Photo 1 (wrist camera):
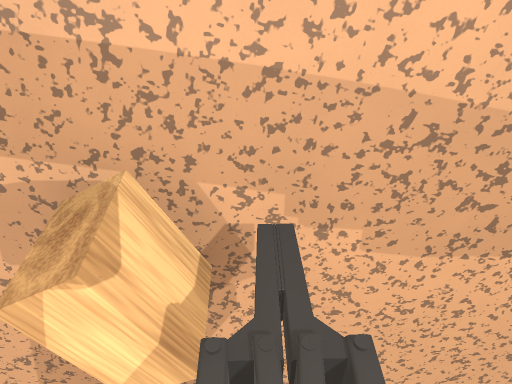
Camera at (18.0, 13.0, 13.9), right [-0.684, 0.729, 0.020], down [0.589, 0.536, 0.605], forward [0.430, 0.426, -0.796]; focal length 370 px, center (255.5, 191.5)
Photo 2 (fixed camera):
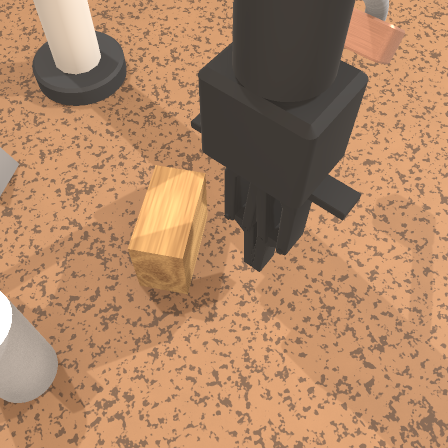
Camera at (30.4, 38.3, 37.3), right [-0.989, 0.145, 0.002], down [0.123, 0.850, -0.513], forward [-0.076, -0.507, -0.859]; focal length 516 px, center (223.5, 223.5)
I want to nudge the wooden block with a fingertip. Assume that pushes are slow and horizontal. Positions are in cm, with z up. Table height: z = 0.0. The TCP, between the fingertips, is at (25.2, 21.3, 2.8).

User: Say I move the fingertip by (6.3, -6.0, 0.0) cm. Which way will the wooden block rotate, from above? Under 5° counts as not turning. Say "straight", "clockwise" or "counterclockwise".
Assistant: counterclockwise
